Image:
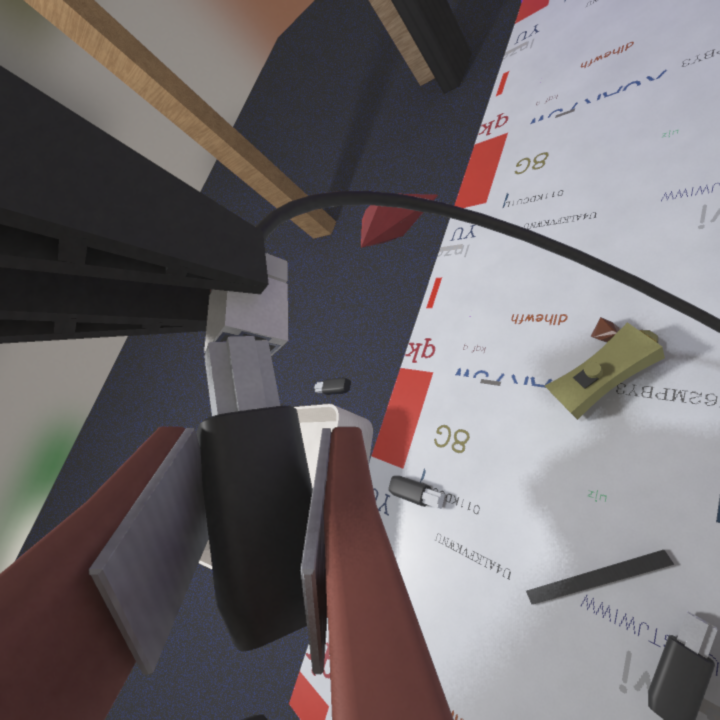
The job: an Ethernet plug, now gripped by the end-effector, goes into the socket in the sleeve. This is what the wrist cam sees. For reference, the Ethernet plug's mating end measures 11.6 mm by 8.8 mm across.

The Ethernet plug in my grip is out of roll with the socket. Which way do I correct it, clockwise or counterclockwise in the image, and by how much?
Clockwise, by 11°.
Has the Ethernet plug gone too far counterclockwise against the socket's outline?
Yes
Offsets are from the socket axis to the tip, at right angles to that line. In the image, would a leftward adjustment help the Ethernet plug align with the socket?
No
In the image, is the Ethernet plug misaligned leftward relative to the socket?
Yes
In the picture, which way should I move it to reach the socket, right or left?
right
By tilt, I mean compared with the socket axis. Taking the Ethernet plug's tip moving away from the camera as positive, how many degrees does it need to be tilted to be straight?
4°
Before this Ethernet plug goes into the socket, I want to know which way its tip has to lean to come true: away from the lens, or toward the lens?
Away from the lens
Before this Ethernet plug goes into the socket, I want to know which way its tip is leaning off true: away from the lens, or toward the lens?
Toward the lens
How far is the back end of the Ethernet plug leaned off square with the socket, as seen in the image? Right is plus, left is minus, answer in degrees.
11°
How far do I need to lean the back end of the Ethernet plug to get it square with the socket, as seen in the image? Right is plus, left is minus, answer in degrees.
-11°
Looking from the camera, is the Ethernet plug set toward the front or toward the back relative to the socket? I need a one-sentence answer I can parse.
It is set toward the front.
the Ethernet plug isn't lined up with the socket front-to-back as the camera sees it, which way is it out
forward, toward the camera
